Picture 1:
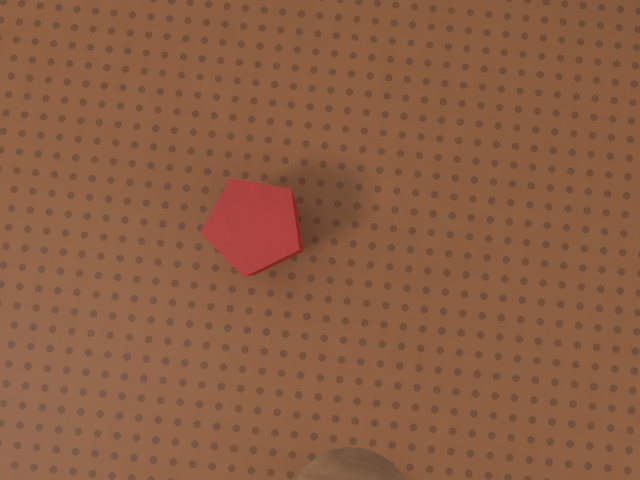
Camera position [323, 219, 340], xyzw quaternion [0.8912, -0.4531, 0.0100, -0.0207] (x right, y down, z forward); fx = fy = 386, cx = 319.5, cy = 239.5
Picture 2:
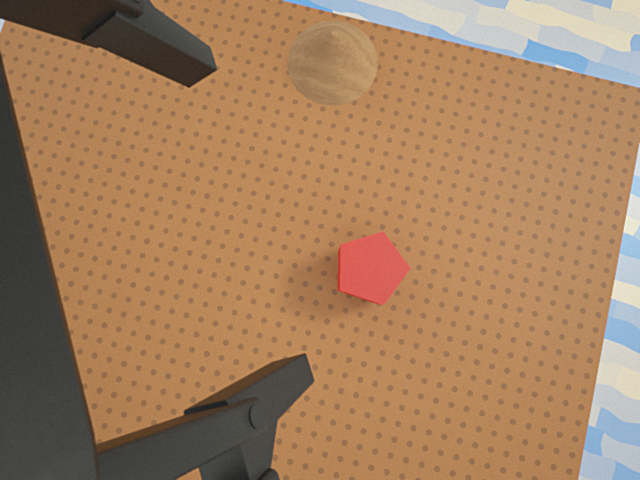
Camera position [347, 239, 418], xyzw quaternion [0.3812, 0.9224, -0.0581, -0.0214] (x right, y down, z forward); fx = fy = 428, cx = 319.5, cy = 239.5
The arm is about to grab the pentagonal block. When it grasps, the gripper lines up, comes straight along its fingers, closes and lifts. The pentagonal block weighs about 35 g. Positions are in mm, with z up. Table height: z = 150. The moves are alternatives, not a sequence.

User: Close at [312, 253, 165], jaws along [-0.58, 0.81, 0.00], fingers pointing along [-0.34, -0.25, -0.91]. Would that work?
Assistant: Yes.

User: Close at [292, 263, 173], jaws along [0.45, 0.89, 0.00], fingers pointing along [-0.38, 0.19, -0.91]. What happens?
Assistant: It slips out as the fingers close.

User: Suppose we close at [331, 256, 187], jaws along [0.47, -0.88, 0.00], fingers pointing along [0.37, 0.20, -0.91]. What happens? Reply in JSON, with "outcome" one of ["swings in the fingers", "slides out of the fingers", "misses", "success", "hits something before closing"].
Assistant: {"outcome": "success"}

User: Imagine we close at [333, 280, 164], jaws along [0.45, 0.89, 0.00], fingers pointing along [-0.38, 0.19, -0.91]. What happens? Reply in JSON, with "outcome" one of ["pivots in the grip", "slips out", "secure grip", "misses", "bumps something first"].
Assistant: {"outcome": "bumps something first"}

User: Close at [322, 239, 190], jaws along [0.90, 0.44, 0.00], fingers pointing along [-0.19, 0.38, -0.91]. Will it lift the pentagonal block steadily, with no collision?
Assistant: No.
